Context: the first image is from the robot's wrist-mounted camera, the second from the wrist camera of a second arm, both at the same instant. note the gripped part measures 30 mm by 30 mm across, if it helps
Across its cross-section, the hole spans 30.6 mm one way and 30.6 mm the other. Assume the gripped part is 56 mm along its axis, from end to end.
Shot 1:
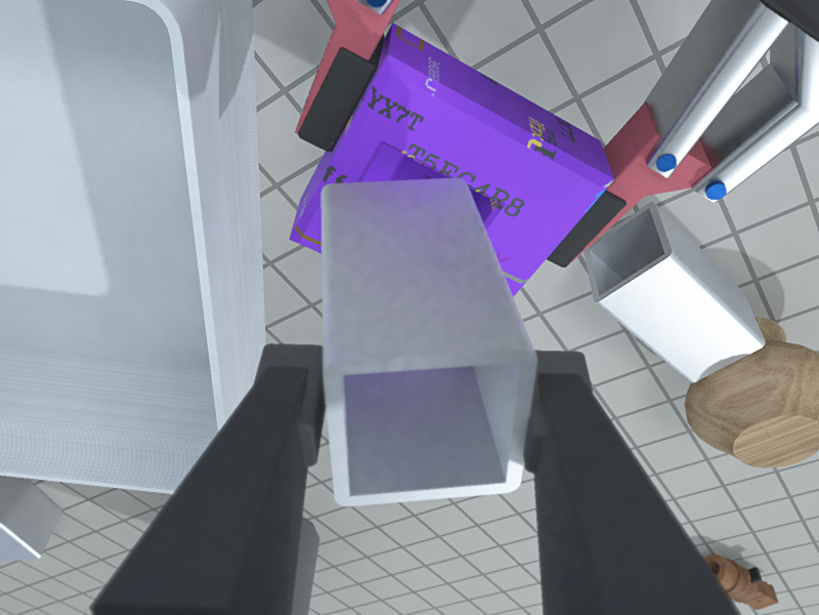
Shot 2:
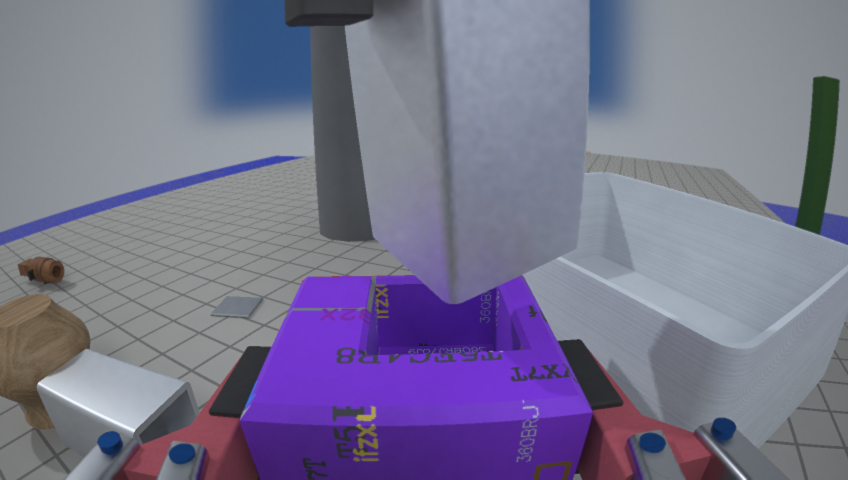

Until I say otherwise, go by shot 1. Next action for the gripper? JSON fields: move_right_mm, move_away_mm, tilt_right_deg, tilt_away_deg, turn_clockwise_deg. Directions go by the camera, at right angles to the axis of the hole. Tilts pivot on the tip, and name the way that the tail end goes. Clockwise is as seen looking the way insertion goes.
{"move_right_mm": 3.0, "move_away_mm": 7.1, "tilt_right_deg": -8, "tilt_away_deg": 6, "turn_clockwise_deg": 29}
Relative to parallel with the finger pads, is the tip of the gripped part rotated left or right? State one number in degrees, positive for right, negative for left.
-8
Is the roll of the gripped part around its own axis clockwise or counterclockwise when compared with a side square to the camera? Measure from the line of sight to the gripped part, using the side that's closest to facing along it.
Clockwise
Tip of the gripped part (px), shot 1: [395, 245]
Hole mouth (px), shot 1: [410, 225]
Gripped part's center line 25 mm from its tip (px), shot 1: [408, 313]
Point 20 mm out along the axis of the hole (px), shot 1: [407, 276]
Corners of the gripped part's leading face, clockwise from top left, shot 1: [320, 184], [468, 177], [461, 298], [329, 306]
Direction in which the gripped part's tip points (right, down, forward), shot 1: [-0.11, -0.57, 0.81]
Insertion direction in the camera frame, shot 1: [0.03, -0.65, 0.76]
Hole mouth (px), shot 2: [440, 309]
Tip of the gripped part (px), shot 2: [472, 239]
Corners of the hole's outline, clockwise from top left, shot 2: [374, 280], [497, 277], [524, 346], [364, 351]
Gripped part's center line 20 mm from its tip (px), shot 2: [468, 139]
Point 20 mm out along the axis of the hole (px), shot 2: [440, 222]
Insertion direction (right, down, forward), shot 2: [0.01, 0.93, 0.36]
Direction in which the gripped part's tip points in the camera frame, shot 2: [0.08, 0.87, 0.50]
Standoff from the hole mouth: 18.3 mm
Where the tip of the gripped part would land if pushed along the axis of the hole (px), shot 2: [469, 321]
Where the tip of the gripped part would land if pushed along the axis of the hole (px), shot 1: [399, 199]
